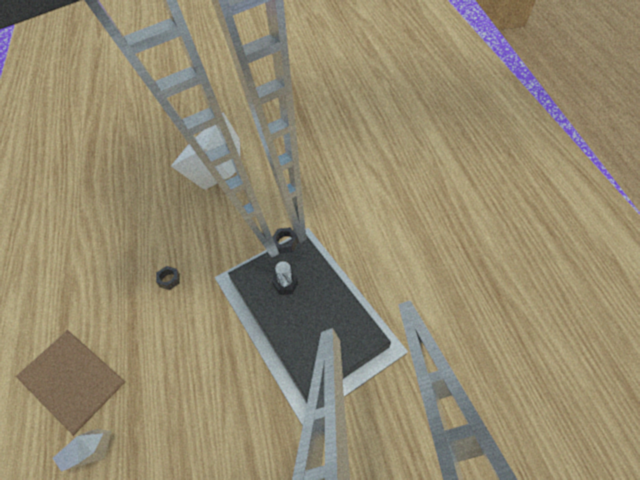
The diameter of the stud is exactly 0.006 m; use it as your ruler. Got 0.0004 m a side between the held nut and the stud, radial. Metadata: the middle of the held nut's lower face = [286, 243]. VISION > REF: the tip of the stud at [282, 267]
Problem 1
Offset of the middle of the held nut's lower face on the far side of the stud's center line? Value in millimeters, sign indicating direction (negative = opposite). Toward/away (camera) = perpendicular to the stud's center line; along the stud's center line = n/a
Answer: 11
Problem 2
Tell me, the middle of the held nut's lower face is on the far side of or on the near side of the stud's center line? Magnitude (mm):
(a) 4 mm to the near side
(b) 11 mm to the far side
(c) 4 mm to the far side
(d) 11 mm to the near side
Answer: b
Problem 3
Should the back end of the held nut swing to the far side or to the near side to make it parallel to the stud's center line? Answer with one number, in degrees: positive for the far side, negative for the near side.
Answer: 2
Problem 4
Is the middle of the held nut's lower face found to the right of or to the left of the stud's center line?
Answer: Right
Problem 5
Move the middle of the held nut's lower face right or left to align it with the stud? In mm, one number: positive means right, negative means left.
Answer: -3
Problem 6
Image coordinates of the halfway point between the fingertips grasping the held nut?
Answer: [287, 244]
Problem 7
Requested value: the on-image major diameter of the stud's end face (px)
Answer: 14 px
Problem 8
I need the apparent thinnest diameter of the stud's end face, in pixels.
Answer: 12 px
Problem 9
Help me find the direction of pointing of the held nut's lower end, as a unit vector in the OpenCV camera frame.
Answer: [0.10, 0.53, 0.84]
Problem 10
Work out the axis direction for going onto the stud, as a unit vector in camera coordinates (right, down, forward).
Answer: [0.01, 0.57, 0.82]
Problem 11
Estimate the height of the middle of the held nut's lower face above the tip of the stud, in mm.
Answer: 1 mm
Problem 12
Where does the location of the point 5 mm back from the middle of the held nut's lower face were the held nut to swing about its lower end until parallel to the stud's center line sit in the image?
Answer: [285, 236]
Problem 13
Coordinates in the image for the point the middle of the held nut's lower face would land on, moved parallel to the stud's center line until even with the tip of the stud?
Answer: [286, 244]
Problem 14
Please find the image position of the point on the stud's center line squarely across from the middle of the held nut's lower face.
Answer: [282, 266]
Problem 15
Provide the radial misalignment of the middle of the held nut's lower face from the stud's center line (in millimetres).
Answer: 11 mm
